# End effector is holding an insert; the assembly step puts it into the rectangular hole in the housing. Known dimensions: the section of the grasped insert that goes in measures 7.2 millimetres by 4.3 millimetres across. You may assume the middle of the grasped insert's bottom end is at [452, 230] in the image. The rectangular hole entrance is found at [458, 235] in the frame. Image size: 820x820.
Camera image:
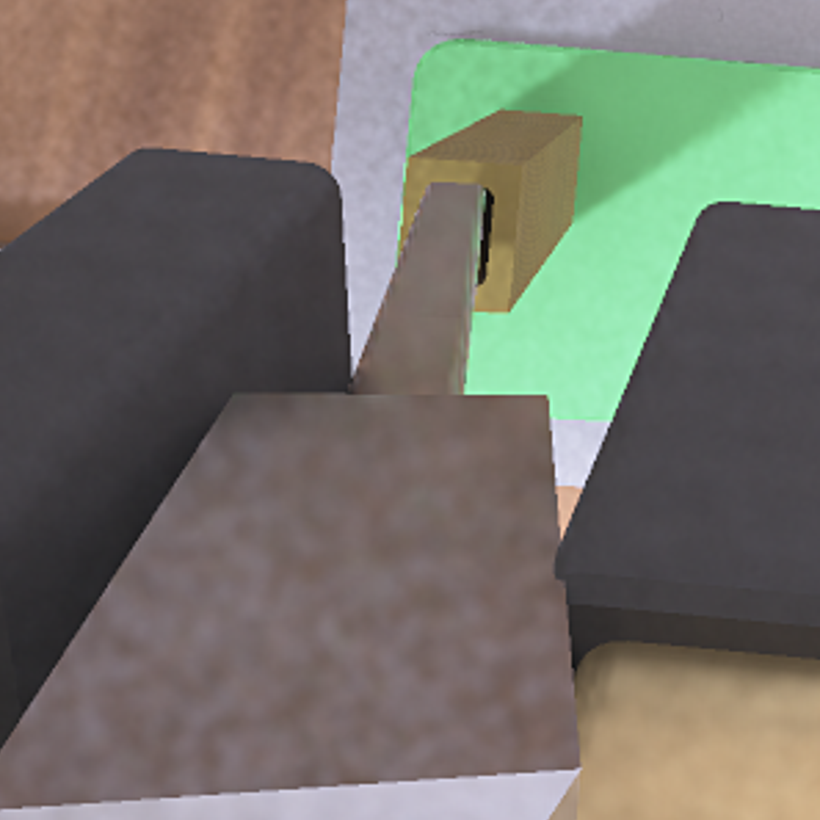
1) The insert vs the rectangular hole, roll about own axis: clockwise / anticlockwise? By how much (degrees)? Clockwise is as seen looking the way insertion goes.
0°
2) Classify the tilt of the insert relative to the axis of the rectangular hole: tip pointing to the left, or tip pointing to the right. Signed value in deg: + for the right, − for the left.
-9
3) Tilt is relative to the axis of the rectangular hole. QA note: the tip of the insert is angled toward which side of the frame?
Left
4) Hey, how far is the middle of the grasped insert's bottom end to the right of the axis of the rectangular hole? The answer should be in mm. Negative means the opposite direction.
+0.2
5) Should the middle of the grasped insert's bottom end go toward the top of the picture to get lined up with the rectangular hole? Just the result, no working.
No
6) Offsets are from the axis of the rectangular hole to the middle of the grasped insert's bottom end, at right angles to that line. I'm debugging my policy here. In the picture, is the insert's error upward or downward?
Upward
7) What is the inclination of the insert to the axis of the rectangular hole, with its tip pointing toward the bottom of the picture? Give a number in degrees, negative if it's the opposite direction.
-1
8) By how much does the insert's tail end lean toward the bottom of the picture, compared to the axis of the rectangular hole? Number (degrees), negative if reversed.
+1
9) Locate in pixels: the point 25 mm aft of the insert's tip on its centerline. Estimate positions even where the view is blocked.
[434, 307]
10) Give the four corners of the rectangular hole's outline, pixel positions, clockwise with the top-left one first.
[430, 183], [495, 188], [485, 287], [421, 284]
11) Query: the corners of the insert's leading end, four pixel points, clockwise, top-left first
[426, 180], [486, 183], [477, 279], [417, 277]
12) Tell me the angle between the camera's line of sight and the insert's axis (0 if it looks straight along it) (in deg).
10°
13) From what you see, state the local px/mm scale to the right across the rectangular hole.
13.4
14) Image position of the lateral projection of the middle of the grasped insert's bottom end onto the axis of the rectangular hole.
[449, 244]
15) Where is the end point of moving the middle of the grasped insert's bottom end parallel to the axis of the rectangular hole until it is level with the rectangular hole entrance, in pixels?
[461, 222]
